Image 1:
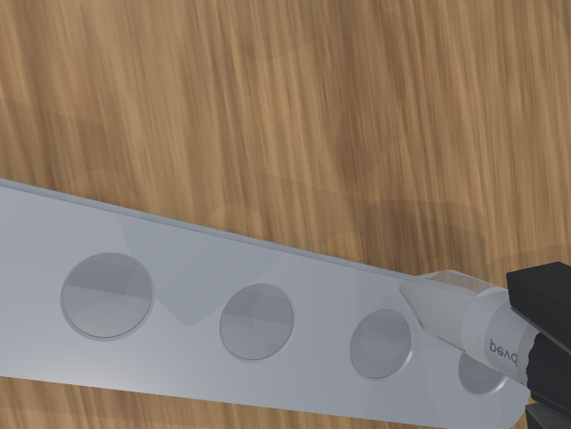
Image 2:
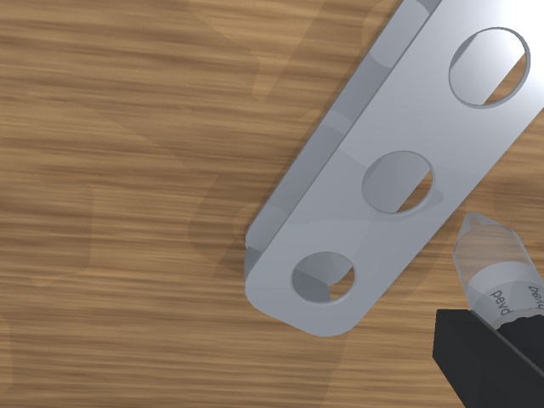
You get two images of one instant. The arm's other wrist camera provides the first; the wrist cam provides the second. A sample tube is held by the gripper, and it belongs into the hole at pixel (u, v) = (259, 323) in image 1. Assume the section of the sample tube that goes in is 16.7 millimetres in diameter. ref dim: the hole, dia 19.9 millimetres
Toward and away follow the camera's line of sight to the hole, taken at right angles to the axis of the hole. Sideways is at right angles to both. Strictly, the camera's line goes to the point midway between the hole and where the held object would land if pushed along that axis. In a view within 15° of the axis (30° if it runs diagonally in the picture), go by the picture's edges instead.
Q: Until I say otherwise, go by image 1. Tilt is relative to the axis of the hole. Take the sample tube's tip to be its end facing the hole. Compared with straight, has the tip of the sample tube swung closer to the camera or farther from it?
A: closer
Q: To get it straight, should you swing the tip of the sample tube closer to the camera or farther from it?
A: farther
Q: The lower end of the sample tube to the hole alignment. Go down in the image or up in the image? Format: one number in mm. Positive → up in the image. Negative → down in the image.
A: -27.2
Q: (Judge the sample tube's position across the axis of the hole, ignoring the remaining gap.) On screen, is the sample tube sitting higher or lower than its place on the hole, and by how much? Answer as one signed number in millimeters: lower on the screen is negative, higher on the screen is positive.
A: +27.2 mm
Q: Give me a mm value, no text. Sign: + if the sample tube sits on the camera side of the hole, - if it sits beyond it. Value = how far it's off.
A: -27.1
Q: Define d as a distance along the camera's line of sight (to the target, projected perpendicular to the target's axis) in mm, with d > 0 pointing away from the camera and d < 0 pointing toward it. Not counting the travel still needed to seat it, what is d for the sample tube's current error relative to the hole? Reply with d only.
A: 27.1
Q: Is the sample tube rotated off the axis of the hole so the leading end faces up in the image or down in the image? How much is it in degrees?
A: 1 deg up
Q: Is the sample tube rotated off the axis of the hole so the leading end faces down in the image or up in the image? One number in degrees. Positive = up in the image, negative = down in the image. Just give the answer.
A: 1
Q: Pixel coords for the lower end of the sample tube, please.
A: (405, 285)
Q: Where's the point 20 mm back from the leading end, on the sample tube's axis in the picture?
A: (459, 310)
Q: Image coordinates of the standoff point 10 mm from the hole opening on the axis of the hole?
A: (272, 335)
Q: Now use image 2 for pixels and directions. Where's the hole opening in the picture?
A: (489, 69)
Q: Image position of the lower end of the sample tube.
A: (472, 218)
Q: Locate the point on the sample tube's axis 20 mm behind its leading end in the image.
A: (492, 264)
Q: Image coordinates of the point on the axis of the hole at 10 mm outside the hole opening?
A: (505, 80)
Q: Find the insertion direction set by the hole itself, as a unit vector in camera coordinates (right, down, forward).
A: [-0.04, -0.48, 0.88]
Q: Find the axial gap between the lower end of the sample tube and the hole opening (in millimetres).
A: 9.9
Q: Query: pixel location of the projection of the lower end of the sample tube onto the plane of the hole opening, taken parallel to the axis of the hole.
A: (459, 201)
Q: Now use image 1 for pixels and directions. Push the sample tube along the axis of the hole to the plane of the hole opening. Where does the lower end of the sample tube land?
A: (385, 278)
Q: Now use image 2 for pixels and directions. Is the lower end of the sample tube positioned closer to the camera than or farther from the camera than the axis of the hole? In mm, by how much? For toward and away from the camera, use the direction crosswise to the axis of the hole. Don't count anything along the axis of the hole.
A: 24.8 mm farther
